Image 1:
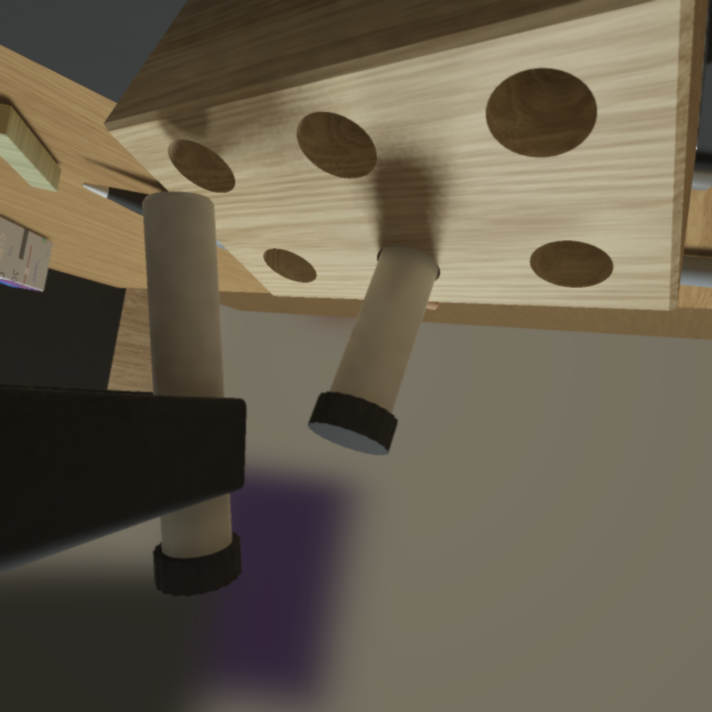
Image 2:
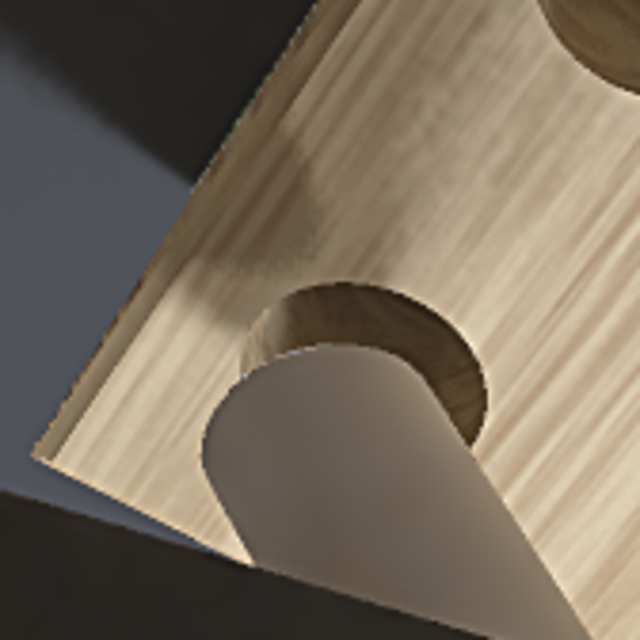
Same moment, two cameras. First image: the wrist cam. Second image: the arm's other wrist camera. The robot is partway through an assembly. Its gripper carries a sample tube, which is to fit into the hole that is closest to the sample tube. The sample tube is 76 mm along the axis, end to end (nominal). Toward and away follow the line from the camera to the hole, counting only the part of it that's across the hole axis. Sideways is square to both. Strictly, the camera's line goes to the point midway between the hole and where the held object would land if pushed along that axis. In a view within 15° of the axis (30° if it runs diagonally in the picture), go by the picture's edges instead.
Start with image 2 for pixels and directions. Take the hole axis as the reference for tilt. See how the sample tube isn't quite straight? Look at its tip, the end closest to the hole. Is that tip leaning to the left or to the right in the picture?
Left

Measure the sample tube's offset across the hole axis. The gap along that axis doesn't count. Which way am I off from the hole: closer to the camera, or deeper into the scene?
Closer to the camera.
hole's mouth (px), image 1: [201, 167]
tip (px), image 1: [179, 199]
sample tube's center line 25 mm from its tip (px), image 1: [185, 324]
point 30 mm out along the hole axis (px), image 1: [136, 284]
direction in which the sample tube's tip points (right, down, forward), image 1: [-0.04, -1.00, -0.03]
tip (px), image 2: [315, 426]
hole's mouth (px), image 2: [365, 387]
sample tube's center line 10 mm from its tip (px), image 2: [379, 531]
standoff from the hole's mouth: 11.2 mm
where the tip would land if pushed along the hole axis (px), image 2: [351, 341]
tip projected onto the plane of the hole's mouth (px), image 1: [202, 158]

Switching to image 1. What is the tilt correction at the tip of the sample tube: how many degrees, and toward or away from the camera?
11° away from the camera
